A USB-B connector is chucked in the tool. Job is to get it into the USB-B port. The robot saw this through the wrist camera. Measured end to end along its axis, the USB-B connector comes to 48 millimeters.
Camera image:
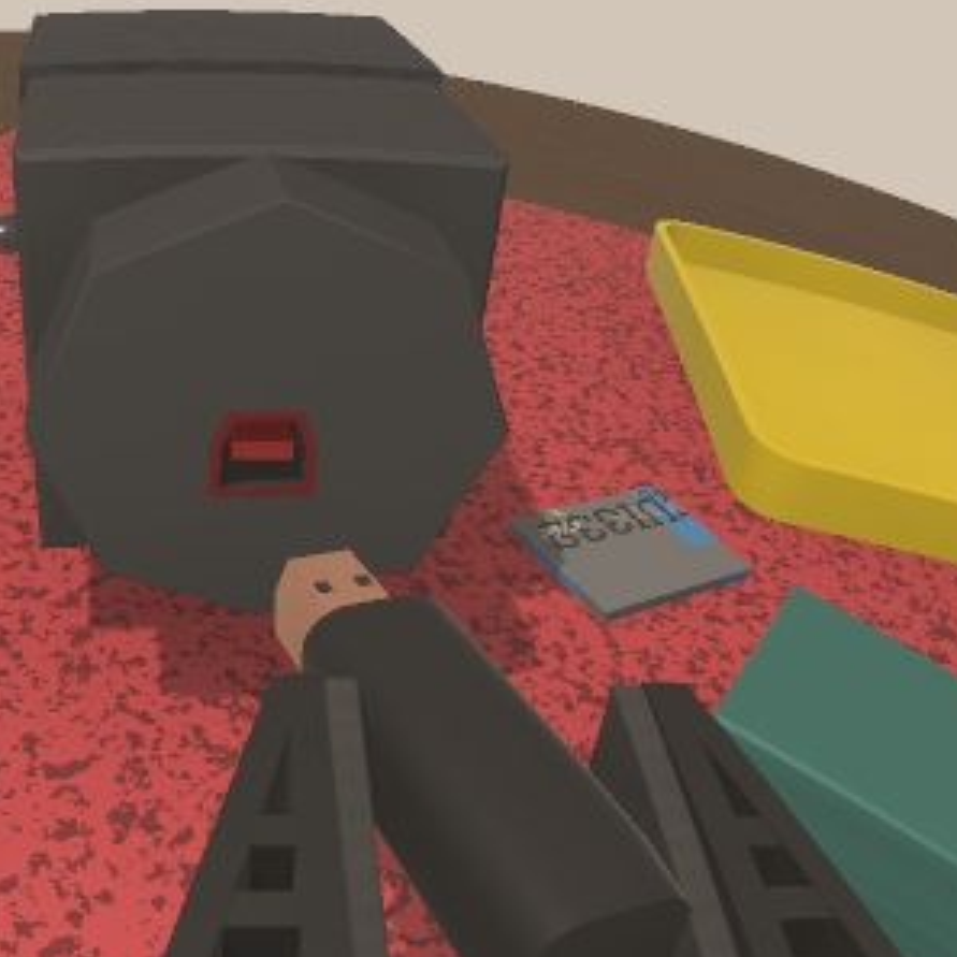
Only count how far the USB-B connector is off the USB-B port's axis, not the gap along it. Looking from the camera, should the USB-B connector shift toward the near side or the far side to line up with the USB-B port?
Near side

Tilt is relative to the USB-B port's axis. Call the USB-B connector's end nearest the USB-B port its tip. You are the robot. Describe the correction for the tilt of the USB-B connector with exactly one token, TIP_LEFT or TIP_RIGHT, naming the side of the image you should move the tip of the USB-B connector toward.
TIP_RIGHT

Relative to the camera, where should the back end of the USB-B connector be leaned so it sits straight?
Away from the camera

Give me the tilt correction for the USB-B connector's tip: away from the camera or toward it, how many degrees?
Toward the camera, 6°

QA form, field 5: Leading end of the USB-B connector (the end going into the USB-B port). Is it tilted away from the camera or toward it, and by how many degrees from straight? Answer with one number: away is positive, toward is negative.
6°

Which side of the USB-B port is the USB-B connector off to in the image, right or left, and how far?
Right, 2 mm

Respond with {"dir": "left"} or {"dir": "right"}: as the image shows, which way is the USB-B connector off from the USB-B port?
{"dir": "right"}

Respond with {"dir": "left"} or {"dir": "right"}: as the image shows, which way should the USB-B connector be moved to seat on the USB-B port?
{"dir": "left"}
